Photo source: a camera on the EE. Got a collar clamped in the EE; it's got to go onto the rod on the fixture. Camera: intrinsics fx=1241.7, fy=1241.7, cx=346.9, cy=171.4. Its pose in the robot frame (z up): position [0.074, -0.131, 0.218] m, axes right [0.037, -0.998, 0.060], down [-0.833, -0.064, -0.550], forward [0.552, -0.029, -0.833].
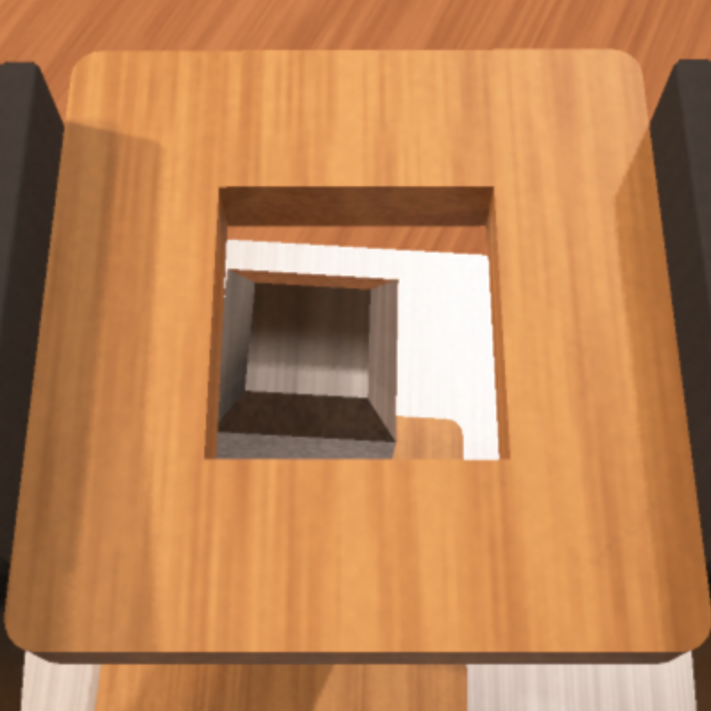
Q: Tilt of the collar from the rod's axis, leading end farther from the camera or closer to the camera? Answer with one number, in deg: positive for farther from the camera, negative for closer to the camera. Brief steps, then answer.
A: If it were straight, the collar would be seen about 26° from end-on
It's seen about 20° from end-on
Its back end leans 26 - 20 = 6° closer to the camera, so its leading end points farther from the camera
=> 6
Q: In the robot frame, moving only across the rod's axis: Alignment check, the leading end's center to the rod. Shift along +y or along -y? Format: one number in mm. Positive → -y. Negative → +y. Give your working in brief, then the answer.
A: Move right ≈ -2.9 mm, along [-0.06, -1.00, 0.00]
Move farther from the camera ≈ 2.6 mm, along [1.00, -0.06, 0.00]
y: -2.9 × -1.0 + 2.6 × -0.06 = 2.7 mm
=> -2.7
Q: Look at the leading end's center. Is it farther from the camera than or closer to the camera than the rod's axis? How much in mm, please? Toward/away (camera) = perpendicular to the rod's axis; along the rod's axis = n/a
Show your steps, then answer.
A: Leading end at (356,349), rod at (309,338)
Gap along the axis ≈ 4.6 mm
Pushed straight on, it lands at (351,381)
Its miss has a component of 37.6 px closer to the camera
Scale that way ≈ 14.69 px/mm
Offset = 37.6 / 14.69 = 2.6 mm
=> Closer, 2.6 mm
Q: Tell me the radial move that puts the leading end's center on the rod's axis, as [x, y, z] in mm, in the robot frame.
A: [2.7, 2.8, 0.0]
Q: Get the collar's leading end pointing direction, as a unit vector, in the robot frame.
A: [0.10, -0.06, -0.99]
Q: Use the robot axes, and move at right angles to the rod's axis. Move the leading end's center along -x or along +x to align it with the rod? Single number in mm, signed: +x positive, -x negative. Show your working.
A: Move right ≈ -2.9 mm, along [-0.06, -1.00, 0.00]
Move farther from the camera ≈ 2.6 mm, along [1.00, -0.06, 0.00]
x: -2.9 × -0.06 + 2.6 × 1.0 = 2.8 mm
=> 2.8
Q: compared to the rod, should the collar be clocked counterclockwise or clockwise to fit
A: clockwise
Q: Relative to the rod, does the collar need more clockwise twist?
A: Yes.
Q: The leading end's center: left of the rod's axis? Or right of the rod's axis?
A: Right
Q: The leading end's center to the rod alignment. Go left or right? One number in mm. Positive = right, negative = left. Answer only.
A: -2.9
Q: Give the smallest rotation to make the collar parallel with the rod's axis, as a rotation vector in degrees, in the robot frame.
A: [4, 6, 0]
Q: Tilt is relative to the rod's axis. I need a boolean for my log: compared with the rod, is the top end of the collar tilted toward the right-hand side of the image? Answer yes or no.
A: no
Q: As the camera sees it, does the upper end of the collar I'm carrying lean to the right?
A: No
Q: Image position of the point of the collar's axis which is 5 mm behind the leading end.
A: (356,318)
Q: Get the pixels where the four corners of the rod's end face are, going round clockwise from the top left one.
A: (254,282), (370,289), (367,397), (245,390)
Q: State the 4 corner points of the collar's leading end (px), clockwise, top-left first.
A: (91,97), (622,95), (690,664), (26,664)
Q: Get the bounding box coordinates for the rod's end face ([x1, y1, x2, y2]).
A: [245, 282, 370, 397]
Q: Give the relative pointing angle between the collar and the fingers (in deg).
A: 90°
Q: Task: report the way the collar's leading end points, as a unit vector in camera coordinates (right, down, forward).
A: [0.01, 0.46, 0.89]
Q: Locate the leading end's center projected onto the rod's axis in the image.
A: (312,304)
